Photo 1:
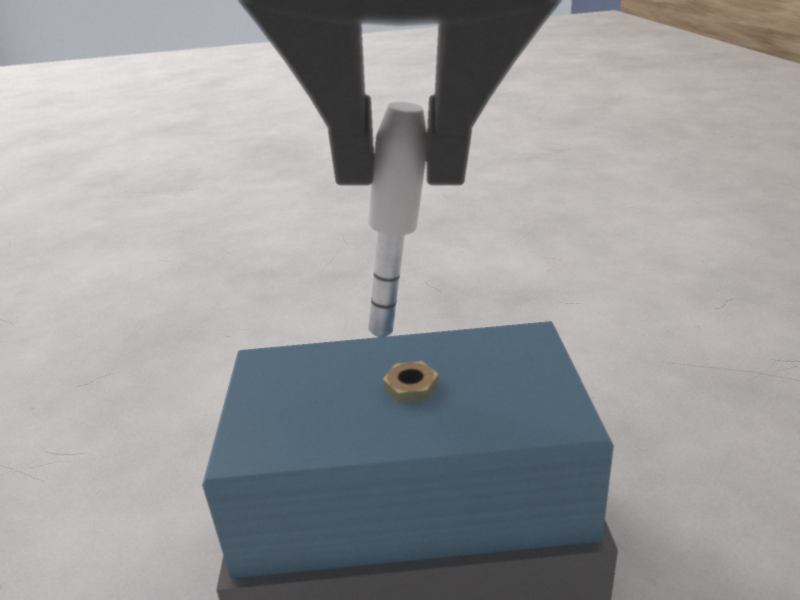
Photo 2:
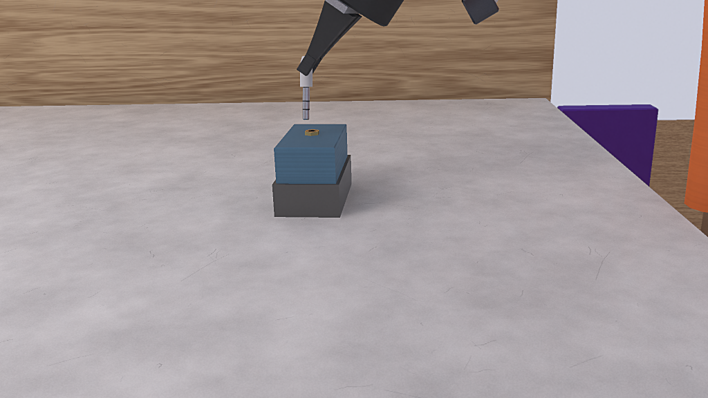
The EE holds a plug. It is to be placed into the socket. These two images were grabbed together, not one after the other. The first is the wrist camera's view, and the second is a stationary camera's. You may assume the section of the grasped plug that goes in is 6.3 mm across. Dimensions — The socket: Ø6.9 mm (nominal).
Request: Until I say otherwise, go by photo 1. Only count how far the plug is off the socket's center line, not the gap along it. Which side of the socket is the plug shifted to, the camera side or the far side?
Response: The far side, 4 mm.

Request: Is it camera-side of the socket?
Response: No.

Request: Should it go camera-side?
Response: Yes.

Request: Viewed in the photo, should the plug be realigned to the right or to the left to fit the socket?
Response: Right

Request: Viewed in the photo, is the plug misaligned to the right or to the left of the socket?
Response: Left

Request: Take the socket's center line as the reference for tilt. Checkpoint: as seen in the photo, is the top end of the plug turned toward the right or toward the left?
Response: right
